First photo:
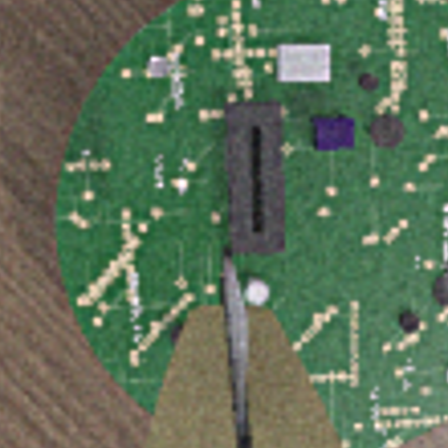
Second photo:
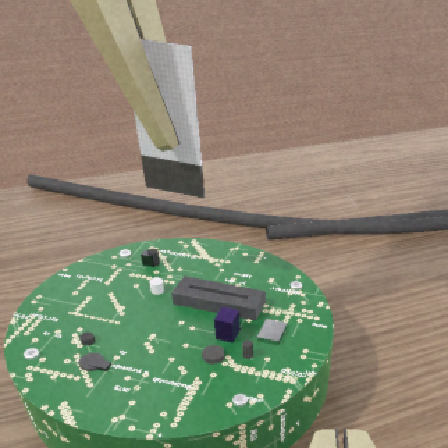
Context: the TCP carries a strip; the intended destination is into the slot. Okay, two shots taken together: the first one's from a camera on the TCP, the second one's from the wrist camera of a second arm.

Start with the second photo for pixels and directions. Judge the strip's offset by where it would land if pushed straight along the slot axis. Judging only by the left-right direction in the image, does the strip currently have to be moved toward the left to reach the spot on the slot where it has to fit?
No
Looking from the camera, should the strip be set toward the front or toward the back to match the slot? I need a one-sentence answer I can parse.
It should be set toward the front.
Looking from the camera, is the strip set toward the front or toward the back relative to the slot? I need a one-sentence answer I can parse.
It is set toward the back.
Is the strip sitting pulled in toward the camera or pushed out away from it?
Pushed out away from the camera, 14.6 mm.
